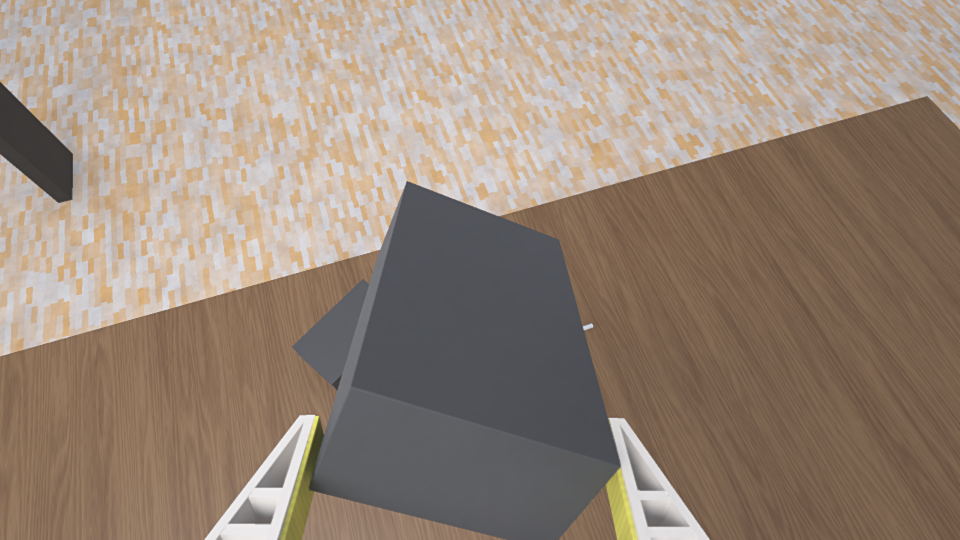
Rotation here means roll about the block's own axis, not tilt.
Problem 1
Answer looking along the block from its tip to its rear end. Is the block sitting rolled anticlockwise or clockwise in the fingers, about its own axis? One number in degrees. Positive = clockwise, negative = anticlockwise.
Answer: -22
